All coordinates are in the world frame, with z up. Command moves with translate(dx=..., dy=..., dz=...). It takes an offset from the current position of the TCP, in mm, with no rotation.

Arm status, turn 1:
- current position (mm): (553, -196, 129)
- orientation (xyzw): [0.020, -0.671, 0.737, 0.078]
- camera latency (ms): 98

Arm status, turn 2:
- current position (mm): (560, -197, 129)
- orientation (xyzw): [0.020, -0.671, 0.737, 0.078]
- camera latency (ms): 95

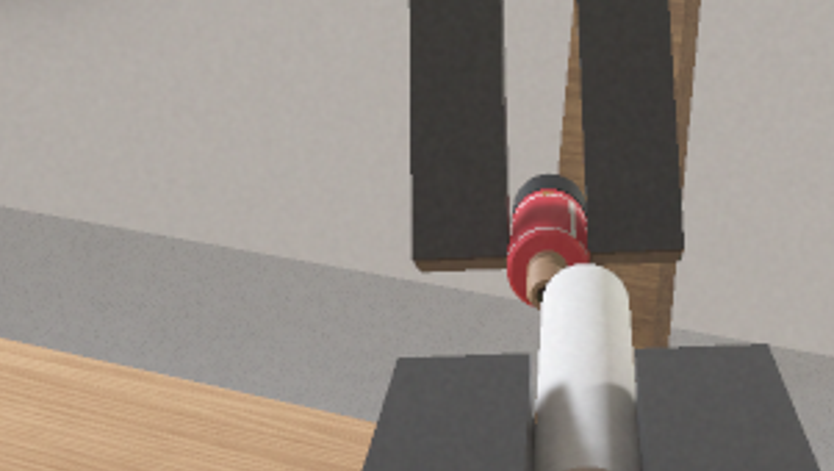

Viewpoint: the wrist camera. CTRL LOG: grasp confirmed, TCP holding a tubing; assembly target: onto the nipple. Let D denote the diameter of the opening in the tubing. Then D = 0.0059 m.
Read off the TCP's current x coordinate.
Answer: 560 mm
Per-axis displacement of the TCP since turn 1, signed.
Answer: (7, -1, 0)
